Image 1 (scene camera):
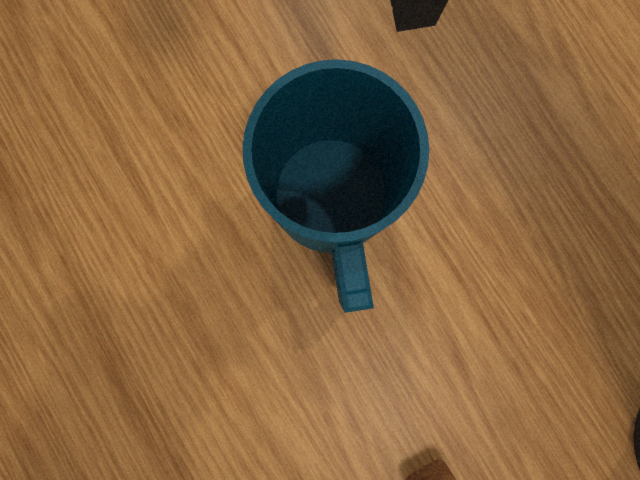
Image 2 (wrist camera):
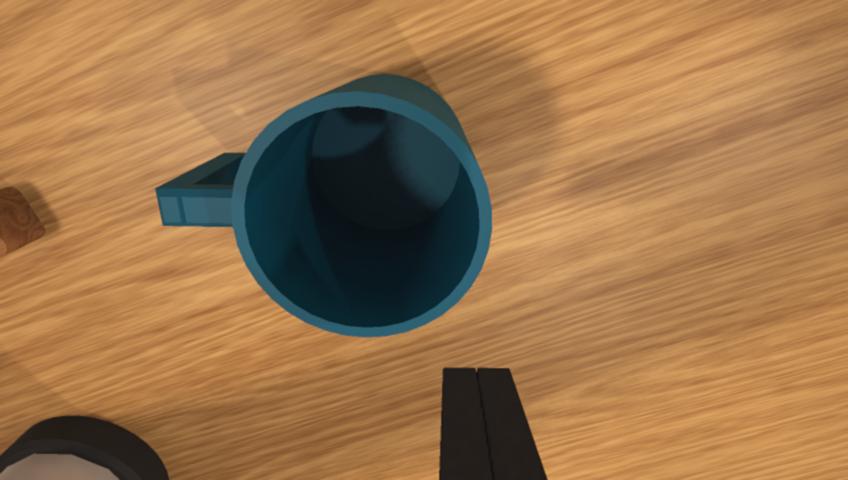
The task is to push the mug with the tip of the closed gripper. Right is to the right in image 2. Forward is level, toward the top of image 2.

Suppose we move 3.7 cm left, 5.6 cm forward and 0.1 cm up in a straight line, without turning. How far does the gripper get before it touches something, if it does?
All the way
